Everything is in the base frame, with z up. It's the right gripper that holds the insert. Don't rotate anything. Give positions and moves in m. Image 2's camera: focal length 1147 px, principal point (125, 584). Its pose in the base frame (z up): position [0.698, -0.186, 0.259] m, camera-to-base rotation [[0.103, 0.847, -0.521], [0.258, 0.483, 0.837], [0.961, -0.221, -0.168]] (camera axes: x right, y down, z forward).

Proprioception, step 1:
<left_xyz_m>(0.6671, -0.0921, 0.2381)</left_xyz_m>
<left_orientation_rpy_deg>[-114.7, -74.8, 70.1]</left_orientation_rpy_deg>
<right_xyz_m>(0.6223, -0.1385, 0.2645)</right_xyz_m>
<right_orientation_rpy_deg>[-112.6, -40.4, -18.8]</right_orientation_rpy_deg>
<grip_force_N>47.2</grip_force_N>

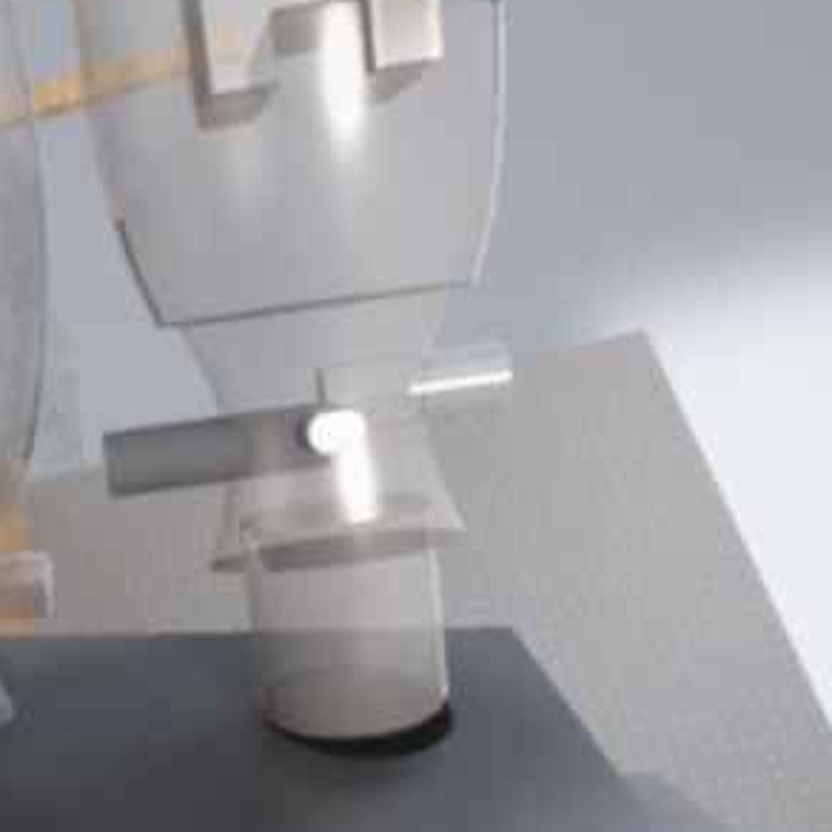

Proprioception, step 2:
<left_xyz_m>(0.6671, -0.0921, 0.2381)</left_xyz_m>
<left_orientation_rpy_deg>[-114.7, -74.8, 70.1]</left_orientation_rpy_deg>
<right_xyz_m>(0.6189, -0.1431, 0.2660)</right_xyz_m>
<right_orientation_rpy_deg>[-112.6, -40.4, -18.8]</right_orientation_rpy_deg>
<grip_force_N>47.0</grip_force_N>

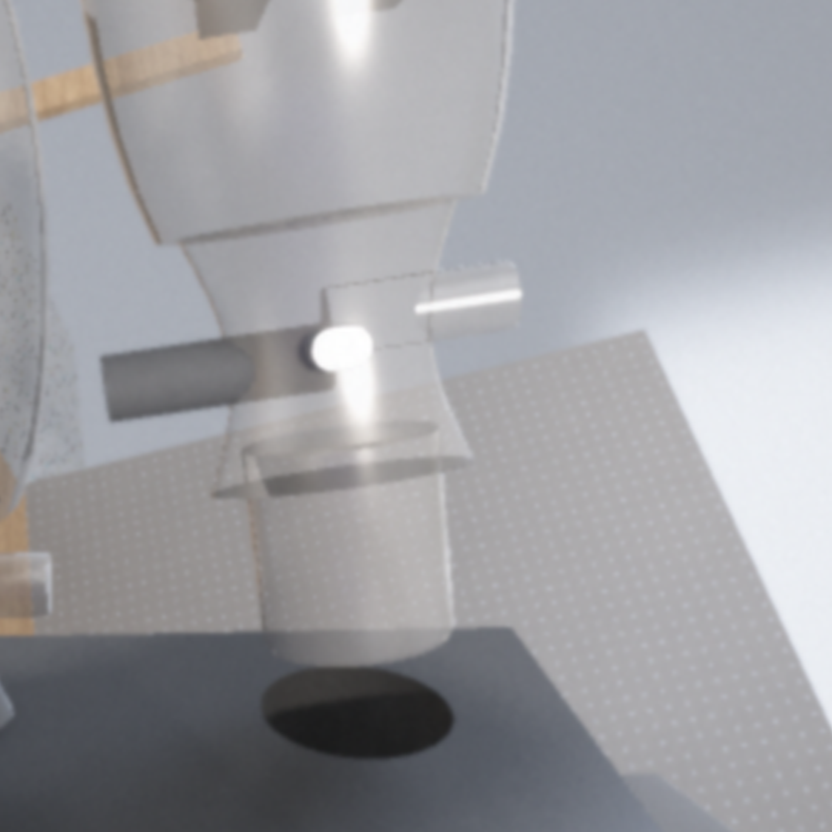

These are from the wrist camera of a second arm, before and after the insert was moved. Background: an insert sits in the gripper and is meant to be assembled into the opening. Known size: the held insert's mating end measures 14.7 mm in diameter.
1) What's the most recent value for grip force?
47.0 N
